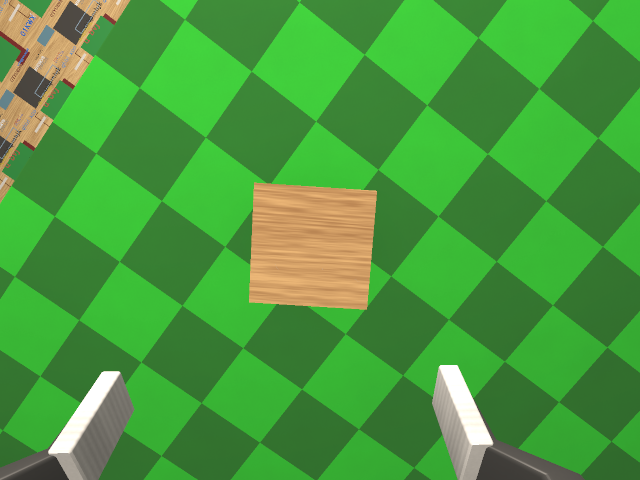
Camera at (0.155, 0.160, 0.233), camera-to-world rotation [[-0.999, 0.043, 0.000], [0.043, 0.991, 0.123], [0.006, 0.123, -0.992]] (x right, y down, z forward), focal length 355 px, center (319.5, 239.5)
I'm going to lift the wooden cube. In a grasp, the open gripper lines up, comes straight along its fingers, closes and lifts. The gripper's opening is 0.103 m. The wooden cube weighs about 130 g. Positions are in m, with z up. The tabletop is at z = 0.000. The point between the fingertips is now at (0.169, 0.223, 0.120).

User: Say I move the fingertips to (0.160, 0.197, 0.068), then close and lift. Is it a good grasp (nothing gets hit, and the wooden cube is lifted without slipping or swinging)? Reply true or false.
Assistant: false

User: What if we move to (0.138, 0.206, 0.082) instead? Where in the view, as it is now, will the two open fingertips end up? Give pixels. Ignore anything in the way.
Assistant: (243, 303) and (479, 299)

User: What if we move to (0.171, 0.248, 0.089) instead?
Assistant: (170, 405) and (408, 401)

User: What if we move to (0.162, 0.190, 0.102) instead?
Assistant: (165, 280) and (439, 275)

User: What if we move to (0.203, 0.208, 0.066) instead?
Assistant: (115, 304) and (329, 300)
